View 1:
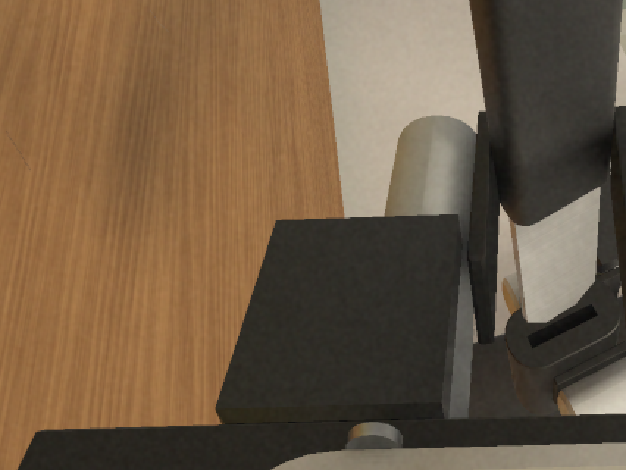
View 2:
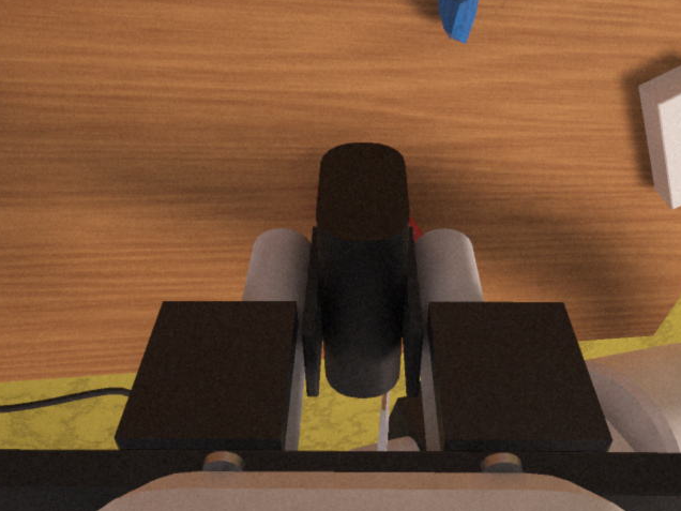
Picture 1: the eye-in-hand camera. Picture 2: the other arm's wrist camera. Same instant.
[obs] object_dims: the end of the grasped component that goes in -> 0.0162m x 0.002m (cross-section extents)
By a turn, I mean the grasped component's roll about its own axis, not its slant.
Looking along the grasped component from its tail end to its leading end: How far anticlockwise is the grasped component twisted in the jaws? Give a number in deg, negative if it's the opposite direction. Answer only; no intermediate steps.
31
